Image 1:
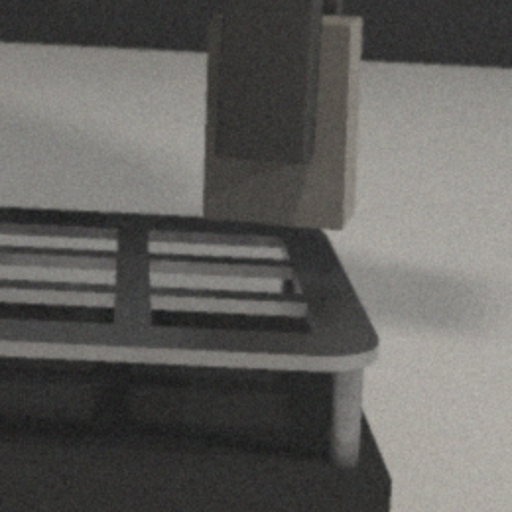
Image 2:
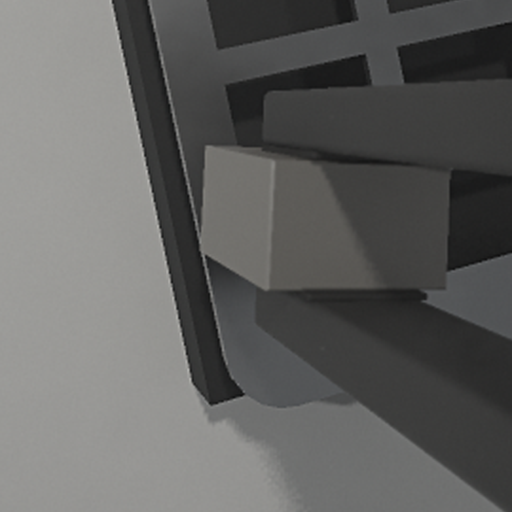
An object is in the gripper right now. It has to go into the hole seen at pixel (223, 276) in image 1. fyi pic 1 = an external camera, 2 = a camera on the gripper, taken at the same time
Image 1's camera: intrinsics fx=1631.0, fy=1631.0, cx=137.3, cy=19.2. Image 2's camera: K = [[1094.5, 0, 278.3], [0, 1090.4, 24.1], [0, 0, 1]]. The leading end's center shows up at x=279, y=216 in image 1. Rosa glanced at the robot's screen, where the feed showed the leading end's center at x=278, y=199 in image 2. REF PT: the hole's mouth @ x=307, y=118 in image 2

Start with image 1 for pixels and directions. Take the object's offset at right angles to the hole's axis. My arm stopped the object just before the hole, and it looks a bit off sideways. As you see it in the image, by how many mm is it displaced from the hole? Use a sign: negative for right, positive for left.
-9 mm
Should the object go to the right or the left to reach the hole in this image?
The left
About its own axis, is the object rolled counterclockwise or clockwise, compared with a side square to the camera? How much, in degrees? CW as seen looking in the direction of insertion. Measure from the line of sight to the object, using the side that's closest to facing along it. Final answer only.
Clockwise, 9°
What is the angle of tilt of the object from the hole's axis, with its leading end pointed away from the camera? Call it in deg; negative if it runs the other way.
-1
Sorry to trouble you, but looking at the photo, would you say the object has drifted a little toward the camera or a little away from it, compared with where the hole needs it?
away
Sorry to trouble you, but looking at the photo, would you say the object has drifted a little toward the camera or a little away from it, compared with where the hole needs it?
away
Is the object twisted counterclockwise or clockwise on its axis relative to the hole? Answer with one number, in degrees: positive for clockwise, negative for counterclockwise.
15
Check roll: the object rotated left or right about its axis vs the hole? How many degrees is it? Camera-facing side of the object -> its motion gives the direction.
Left, 15°
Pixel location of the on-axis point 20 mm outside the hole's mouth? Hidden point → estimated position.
x=230, y=166
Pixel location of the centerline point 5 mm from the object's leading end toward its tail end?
x=280, y=190
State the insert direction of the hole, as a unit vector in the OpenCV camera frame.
[-0.05, 0.99, 0.10]
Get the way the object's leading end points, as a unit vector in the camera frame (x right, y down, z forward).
[-0.03, 1.00, 0.08]
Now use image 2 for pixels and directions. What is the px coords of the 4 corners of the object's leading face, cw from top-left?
x=205, y=145, x=352, y=150, x=348, y=251, x=199, y=250
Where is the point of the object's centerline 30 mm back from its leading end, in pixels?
x=342, y=220
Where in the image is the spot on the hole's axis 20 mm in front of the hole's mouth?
x=344, y=119
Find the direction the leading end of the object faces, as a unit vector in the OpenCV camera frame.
[-0.30, 0.06, 0.95]
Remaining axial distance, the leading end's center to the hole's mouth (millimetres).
9 mm
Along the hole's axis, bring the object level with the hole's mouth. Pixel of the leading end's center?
x=264, y=195
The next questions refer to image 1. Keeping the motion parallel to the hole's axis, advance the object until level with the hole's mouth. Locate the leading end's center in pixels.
x=276, y=263
